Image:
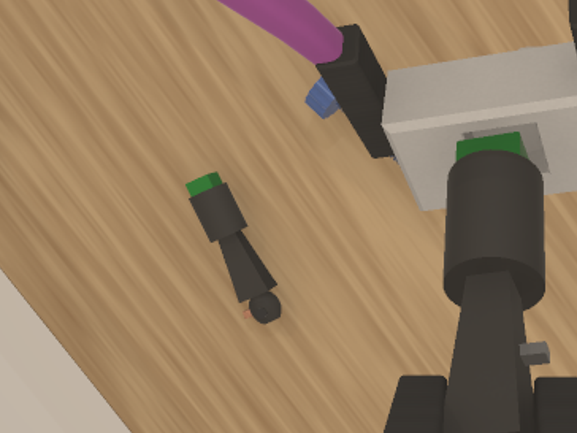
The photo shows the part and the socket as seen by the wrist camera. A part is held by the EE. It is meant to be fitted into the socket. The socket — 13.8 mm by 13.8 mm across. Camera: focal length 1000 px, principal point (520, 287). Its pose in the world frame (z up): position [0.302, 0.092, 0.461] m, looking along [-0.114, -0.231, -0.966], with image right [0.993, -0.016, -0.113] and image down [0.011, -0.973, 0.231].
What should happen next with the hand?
Swing the part's tail end 3.6° nearer to the camera, pivoting on its tip. Shift the part 2.0 mm to the right. Then guide it straight in.

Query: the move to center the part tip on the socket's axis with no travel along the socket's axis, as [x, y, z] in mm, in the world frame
[2.0, -0.2, -0.4]

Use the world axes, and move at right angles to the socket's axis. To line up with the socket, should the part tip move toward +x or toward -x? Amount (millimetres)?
+x, 2.0 mm

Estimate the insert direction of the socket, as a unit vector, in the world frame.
[-0.07, 0.65, -0.75]

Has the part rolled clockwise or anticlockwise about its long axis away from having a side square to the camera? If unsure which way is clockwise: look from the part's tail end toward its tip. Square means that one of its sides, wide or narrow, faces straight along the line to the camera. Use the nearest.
anticlockwise

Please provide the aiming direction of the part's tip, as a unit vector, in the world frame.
[-0.07, 0.70, -0.71]

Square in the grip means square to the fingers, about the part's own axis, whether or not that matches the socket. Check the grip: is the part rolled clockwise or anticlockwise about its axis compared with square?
anticlockwise
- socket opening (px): (506, 154)
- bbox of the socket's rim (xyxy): [462, 123, 548, 182]
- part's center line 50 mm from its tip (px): (493, 392)
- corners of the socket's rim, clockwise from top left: (462, 134), (535, 123), (548, 173), (480, 182)
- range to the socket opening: 19.3 cm
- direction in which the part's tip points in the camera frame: [0.00, -0.85, 0.53]

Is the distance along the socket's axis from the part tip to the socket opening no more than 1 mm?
yes
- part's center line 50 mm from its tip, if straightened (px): (489, 382)
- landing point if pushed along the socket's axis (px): (496, 153)
